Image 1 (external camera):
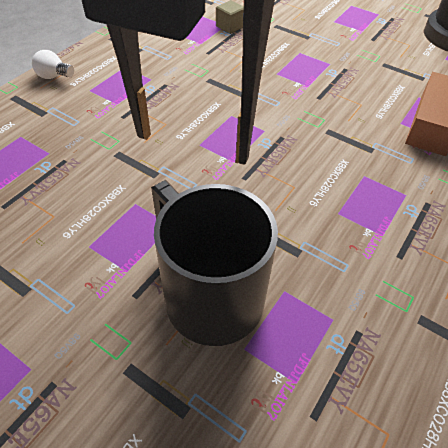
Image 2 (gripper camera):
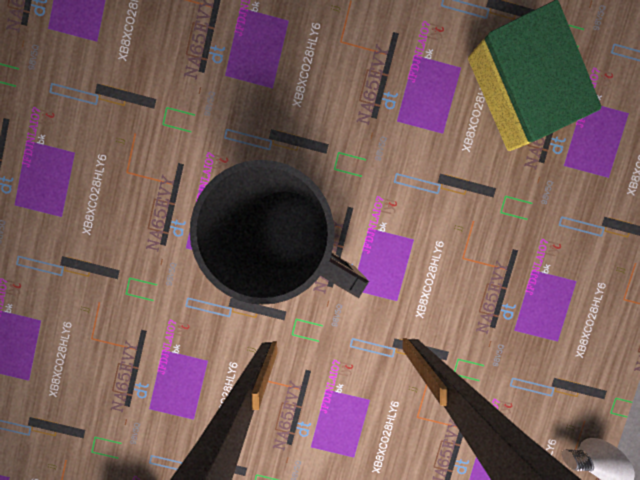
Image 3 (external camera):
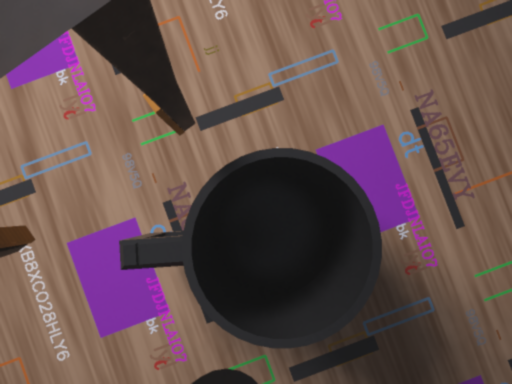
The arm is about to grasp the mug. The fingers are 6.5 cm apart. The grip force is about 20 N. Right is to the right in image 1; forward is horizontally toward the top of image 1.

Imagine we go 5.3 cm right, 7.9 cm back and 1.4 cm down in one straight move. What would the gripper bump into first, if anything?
The mug
